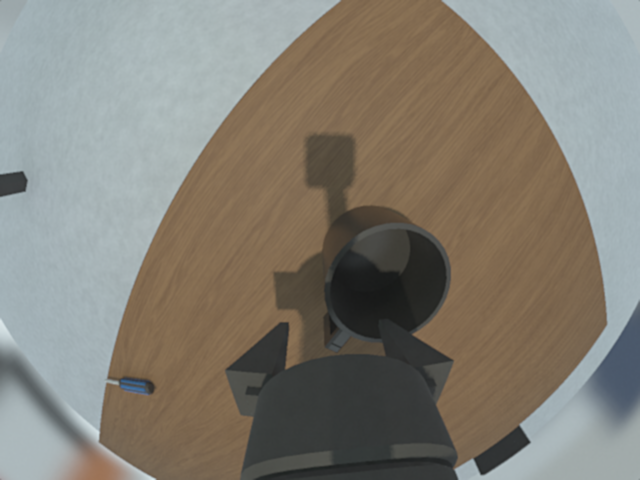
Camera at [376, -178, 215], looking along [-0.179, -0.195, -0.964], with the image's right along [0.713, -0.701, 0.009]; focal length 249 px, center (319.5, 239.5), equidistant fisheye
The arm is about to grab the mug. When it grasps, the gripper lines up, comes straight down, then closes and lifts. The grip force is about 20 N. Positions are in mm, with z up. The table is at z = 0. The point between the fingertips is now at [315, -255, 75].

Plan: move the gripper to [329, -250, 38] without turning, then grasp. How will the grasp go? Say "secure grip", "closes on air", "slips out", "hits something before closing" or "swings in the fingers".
secure grip
